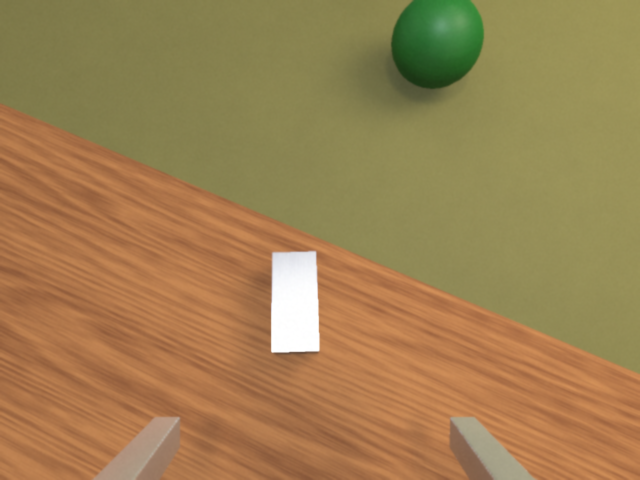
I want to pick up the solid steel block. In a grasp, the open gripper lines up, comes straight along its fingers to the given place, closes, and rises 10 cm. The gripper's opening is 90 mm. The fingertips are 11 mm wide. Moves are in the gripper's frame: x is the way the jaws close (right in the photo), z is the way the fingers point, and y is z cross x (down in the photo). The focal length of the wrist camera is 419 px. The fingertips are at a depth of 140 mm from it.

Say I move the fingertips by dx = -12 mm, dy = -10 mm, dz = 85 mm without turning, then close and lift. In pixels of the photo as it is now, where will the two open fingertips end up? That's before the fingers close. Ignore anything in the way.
(208, 337) and (377, 337)

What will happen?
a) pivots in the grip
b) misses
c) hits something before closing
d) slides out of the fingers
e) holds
e
